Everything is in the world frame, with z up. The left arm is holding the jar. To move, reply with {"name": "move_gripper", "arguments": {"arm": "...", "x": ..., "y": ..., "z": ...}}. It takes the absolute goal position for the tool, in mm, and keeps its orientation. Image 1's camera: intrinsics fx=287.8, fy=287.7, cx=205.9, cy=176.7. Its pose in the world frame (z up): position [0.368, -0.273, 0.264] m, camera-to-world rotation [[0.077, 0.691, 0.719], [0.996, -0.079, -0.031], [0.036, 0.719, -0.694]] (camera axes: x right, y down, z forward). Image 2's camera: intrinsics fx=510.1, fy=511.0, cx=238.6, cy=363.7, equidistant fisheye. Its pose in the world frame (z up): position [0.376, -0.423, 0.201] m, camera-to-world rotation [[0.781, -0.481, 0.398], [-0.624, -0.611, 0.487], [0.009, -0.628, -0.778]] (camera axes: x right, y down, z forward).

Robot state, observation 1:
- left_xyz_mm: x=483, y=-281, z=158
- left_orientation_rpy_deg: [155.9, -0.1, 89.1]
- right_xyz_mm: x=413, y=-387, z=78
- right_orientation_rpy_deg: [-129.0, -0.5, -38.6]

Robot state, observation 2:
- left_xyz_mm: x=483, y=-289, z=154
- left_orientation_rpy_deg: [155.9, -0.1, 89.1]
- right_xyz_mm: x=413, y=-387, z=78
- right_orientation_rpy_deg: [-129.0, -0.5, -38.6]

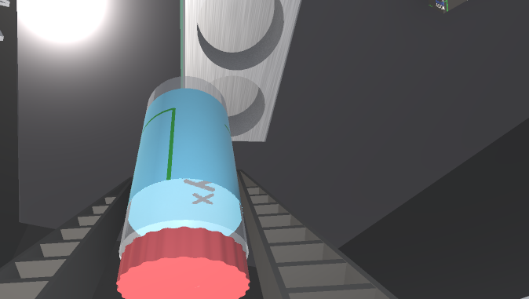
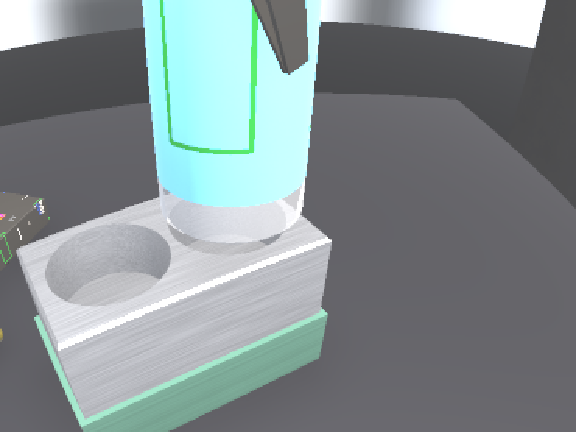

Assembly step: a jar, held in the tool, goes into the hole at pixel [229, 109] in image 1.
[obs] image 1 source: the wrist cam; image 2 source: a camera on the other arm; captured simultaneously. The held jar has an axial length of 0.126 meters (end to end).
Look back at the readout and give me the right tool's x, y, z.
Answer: x=413, y=-387, z=78
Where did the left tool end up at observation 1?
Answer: x=483, y=-281, z=158
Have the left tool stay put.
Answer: {"name": "move_gripper", "arguments": {"arm": "left", "x": 483, "y": -289, "z": 154}}
